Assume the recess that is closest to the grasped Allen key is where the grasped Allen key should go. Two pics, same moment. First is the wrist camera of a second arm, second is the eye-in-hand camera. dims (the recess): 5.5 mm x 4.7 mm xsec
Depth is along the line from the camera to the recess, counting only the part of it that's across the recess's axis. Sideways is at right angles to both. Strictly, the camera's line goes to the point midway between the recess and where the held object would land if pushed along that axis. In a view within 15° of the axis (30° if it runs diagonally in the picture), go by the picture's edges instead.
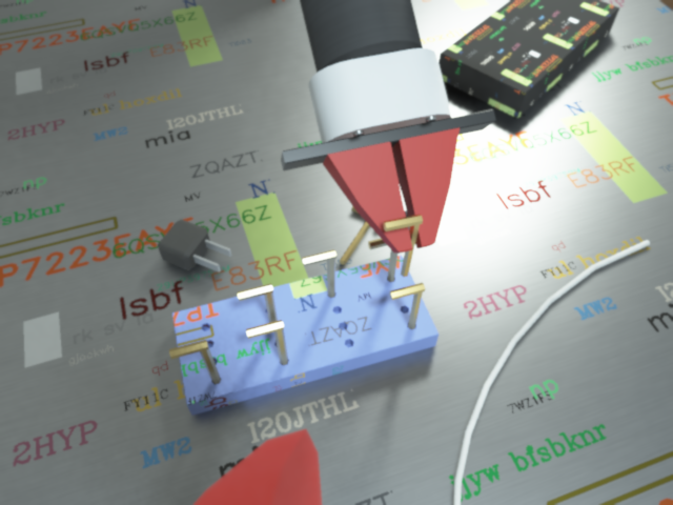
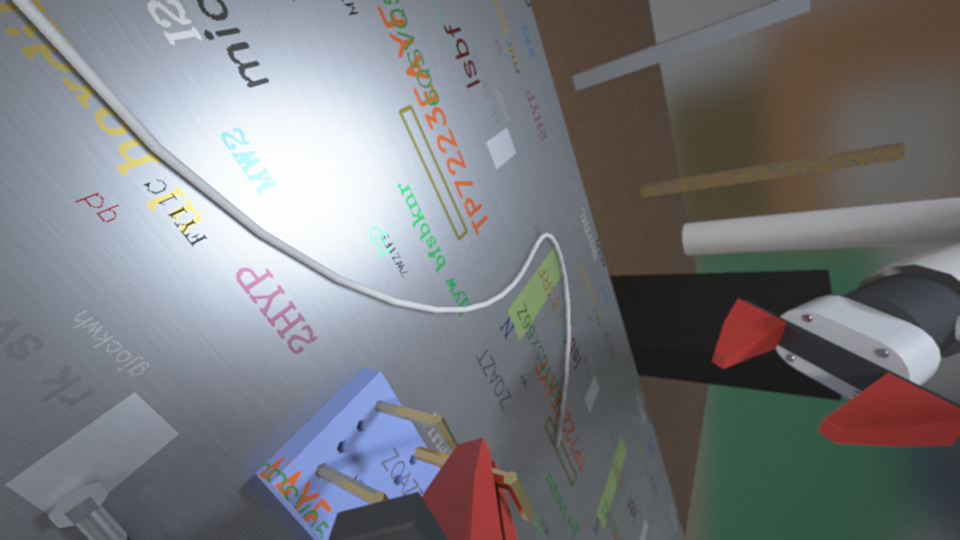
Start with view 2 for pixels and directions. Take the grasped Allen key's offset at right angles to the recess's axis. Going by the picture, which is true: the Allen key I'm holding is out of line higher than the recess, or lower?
lower
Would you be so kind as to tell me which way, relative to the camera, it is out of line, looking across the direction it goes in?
Away from the camera
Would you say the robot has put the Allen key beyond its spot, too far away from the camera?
Yes
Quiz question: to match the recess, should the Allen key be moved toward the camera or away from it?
Toward it
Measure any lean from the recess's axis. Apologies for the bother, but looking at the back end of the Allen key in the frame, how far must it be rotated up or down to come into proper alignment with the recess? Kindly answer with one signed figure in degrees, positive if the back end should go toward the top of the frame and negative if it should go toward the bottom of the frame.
-1.6°
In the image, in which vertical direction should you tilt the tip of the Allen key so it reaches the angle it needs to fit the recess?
Up
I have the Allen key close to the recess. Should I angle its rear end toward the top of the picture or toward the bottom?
Bottom
